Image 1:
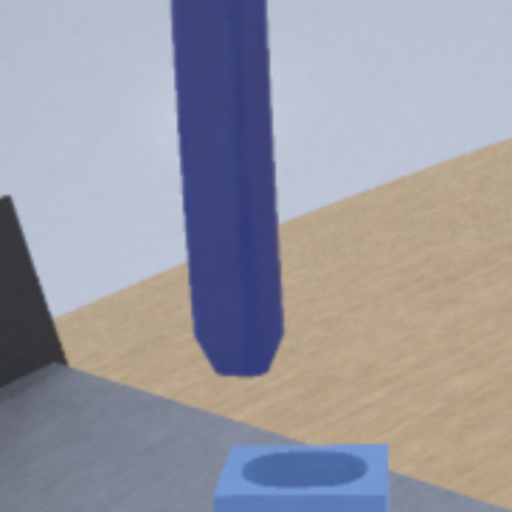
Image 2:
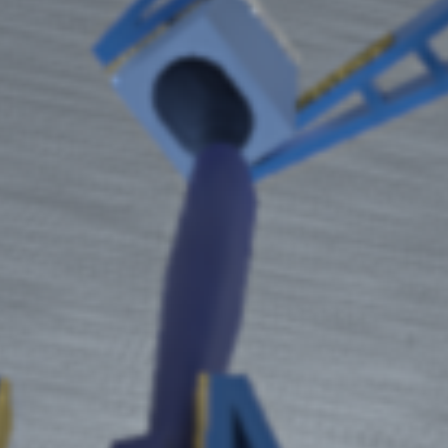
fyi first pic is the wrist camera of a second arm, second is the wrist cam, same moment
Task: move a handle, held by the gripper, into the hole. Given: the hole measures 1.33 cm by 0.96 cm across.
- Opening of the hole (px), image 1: (304, 468)
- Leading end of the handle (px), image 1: (241, 371)
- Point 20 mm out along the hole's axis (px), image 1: (296, 280)
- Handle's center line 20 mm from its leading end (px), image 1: (227, 174)
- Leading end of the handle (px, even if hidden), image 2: (227, 175)
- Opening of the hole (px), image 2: (202, 108)
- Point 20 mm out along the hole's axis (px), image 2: (190, 152)
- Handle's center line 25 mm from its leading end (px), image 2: (212, 252)
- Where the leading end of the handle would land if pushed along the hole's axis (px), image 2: (232, 150)
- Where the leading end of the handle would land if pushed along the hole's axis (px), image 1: (248, 468)
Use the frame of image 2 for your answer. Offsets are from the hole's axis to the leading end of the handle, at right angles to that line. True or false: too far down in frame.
True
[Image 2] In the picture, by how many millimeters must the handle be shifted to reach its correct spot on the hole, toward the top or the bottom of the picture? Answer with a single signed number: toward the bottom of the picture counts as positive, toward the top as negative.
-4.9 mm
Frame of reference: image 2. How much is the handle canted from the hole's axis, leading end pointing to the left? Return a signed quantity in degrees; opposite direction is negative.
0
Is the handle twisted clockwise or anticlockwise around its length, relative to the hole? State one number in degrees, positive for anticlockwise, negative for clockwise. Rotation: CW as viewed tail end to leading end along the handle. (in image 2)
-22
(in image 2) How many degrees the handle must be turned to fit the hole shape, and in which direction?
22° counterclockwise
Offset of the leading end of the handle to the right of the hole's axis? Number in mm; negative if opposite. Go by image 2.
3.4
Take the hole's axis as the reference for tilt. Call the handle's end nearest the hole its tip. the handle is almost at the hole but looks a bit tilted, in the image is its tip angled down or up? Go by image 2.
its tip is angled up.
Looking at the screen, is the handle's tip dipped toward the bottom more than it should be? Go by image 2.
No
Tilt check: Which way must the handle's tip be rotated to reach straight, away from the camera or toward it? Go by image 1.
The tip must be rotated 2° away from the camera.
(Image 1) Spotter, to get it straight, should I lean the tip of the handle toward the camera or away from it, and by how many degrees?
Away from the camera, 2°
